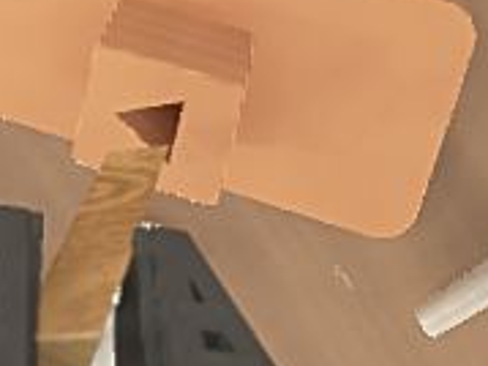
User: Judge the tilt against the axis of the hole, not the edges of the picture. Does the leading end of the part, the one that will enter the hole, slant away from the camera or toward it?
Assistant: away
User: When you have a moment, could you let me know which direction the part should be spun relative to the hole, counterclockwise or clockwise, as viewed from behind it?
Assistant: Counterclockwise
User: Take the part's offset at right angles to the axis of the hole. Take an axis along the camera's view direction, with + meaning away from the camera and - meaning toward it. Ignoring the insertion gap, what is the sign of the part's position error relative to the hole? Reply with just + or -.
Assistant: +
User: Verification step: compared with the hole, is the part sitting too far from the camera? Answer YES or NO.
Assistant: YES
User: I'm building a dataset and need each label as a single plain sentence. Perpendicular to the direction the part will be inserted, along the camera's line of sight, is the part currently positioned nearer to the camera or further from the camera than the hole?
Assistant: It is positioned further from the camera.
